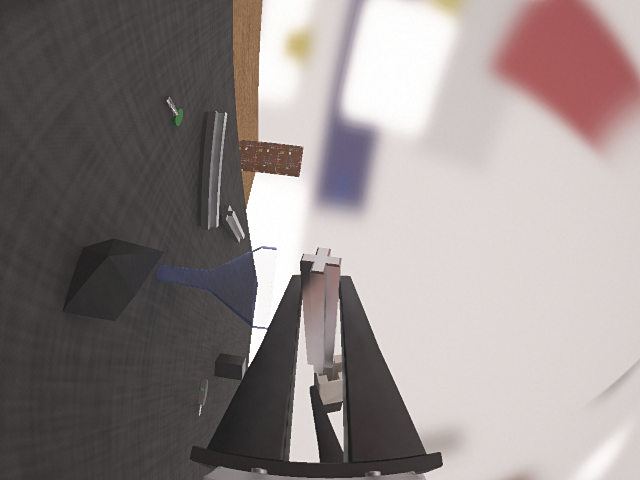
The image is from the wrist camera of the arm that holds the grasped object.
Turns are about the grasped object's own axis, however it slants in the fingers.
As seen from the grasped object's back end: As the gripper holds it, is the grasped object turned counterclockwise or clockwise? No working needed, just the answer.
Clockwise
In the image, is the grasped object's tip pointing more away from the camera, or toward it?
Away
